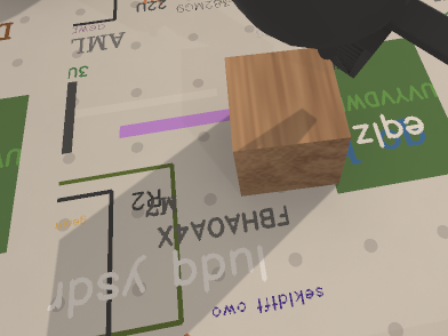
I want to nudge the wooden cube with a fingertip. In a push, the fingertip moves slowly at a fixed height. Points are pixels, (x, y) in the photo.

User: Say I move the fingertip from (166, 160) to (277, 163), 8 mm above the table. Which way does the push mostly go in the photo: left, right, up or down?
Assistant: right

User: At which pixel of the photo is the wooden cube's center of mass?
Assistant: (283, 122)

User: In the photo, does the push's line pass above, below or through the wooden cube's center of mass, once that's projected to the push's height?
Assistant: Below it

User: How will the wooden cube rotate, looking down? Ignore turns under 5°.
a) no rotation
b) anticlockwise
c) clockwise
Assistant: b
